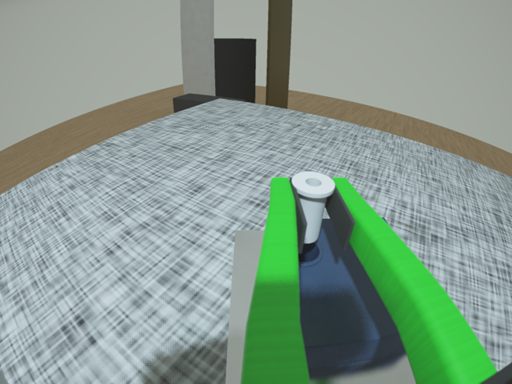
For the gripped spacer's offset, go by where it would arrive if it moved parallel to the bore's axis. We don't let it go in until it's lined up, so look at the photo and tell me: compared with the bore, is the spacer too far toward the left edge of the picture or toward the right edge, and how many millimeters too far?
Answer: Toward the left edge, 0.9 mm
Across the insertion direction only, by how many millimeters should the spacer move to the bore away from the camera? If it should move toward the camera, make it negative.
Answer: -2.3 mm
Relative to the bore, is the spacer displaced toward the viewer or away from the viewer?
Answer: Away from the viewer
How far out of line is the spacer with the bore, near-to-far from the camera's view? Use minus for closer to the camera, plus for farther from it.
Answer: +2.3 mm
